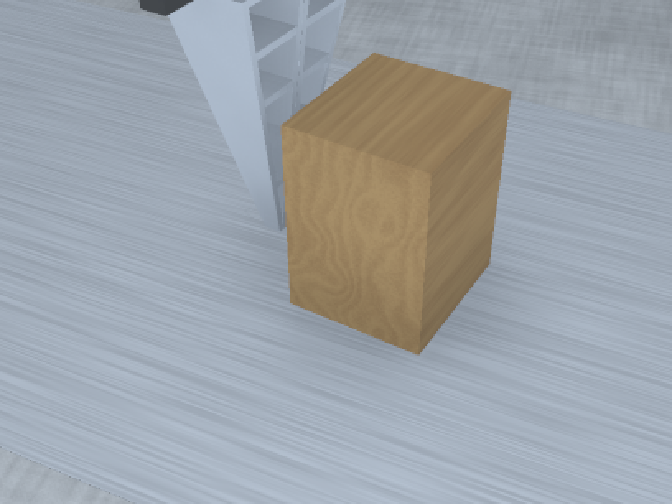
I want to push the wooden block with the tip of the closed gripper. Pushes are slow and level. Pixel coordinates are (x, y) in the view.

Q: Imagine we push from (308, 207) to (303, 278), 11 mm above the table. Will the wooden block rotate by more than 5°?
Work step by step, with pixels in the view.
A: In the view, it goes mostly down.
The center of mass is at (395, 201). Projected to the push's height, it's at (393, 256).
The push's line passes left of the center of mass.
Pushing down, left of the center of mass, turns it counterclockwise.
Answer: Yes
